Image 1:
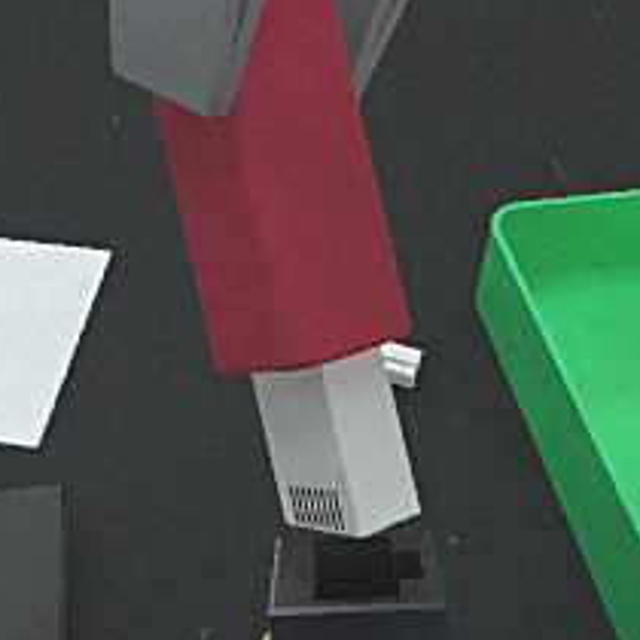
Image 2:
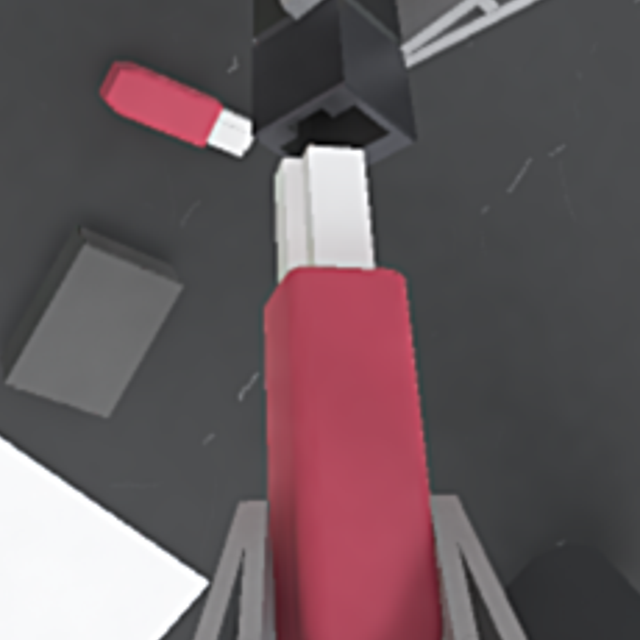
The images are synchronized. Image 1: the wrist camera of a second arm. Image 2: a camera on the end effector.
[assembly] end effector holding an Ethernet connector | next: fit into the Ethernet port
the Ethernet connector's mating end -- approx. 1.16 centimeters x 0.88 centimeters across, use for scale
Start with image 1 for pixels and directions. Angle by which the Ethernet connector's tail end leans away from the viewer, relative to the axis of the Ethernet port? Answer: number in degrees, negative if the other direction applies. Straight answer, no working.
+6.6
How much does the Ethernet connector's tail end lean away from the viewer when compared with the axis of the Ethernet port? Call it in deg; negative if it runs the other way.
+6.6
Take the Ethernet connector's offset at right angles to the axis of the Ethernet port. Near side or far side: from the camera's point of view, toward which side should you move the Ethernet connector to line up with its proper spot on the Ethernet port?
Near side
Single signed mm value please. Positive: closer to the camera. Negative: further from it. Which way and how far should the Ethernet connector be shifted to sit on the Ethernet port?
2.0
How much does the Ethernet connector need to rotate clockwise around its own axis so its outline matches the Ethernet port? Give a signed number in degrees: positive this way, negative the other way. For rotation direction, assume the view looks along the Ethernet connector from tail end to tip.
+36.4
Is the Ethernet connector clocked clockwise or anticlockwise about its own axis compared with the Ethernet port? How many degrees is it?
anticlockwise, 36.4°
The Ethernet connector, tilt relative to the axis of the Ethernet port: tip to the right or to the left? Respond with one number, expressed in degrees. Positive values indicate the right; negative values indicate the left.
+9.5
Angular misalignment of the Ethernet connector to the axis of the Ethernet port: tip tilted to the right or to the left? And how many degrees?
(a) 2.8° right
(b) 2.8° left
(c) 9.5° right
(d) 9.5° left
c
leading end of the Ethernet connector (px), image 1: (351, 519)
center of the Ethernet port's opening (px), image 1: (354, 566)
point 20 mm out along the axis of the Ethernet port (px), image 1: (339, 341)
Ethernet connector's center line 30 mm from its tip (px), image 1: (274, 192)
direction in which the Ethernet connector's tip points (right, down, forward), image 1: [0.23, 0.97, -0.03]
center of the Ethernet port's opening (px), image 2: (334, 140)
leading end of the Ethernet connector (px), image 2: (323, 169)
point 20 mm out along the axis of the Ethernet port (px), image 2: (344, 284)
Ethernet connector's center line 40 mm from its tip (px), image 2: (349, 544)
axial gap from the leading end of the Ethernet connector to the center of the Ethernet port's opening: 3.4 mm
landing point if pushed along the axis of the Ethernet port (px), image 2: (322, 147)
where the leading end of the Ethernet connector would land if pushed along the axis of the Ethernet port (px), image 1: (354, 556)
